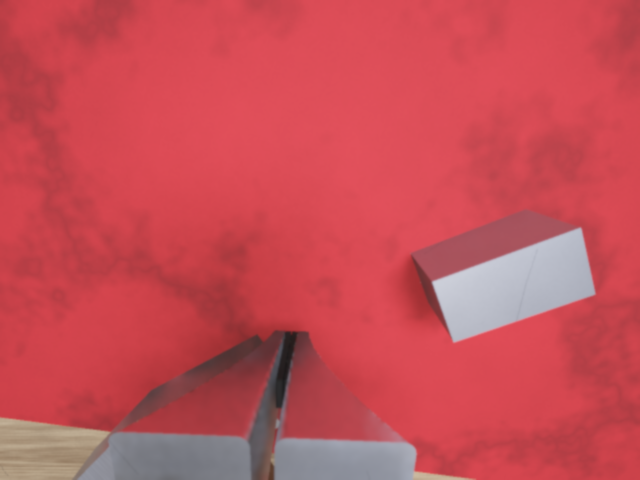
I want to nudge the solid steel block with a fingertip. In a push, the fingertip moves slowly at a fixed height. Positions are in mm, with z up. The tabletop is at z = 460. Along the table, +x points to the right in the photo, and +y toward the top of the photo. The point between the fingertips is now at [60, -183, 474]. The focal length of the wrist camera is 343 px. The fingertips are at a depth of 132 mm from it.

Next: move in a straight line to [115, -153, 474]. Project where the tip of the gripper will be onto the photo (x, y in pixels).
[441, 269]

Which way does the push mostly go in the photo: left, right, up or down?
right

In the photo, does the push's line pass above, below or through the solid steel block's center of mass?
Above it

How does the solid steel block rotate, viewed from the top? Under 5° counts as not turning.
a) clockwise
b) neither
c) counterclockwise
a
